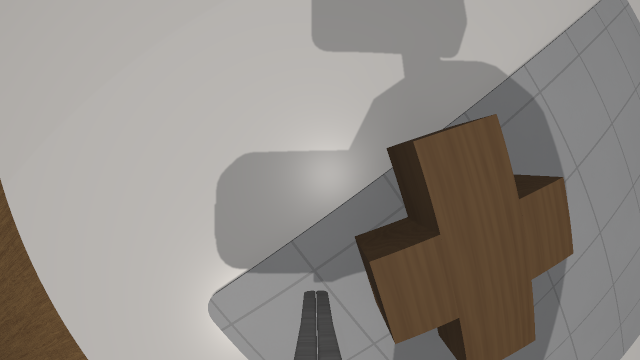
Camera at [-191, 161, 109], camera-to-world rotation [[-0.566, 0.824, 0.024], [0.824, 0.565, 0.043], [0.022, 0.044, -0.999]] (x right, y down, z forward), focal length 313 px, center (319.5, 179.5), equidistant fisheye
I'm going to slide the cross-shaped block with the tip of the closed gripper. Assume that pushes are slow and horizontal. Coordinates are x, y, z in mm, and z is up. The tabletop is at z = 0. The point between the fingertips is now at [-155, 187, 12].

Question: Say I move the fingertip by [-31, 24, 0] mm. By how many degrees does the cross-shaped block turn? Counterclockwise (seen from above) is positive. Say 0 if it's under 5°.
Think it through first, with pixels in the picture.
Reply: The push goes from [316, 298] to [425, 260].
In the picture, it goes mostly right.
The center of mass is at [468, 247]. Projected to the push's height, it's at [464, 245].
The push's line passes through the center of mass.
Pushing right, through the center of mass, slides it with almost no turn.
Answer: 0
